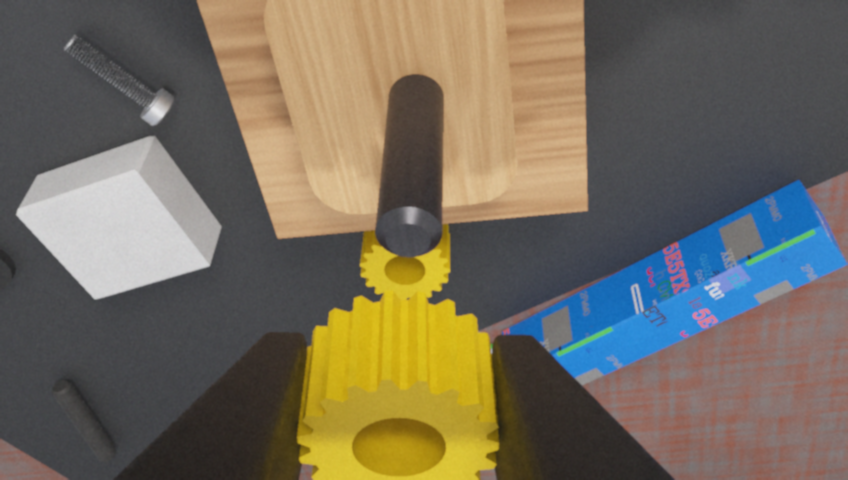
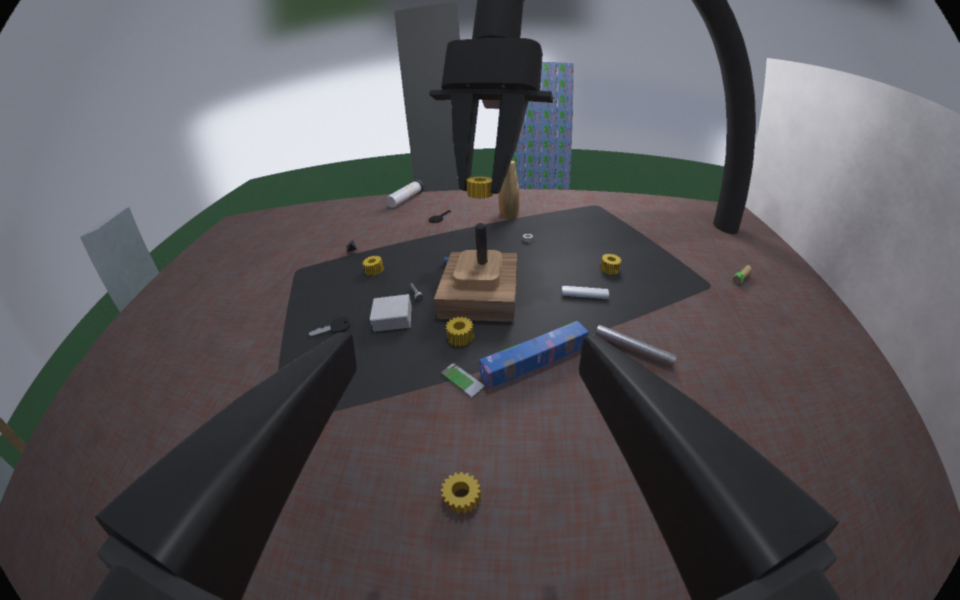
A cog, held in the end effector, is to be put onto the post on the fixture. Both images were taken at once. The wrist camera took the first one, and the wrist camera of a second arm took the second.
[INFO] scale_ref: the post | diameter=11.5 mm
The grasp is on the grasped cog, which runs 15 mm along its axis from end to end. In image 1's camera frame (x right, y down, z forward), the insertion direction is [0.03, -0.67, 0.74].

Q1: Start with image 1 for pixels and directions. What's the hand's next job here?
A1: Tilt the cog's tail end 3° away from the camera, pivoting on its leading end. Move the cog 5.1 mm away from the camera. Then push it straight on.

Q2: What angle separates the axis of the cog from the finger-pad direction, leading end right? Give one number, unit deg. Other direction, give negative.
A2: 0

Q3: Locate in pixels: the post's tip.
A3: [408, 240]

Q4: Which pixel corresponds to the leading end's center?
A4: [400, 358]

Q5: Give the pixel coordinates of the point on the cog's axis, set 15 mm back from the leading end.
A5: [399, 446]

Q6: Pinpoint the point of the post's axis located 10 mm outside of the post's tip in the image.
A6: [405, 282]

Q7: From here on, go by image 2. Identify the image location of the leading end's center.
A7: [480, 194]

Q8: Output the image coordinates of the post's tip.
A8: [480, 224]

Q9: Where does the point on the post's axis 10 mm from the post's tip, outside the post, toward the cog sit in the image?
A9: [479, 215]

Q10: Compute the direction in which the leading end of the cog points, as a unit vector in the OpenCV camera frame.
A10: [0.01, 0.81, 0.59]

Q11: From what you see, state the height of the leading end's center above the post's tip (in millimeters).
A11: 30.1 mm

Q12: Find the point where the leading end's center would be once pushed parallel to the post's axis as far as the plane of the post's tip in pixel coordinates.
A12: [481, 222]

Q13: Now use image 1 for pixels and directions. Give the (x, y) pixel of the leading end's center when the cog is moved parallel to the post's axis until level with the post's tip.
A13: [408, 217]
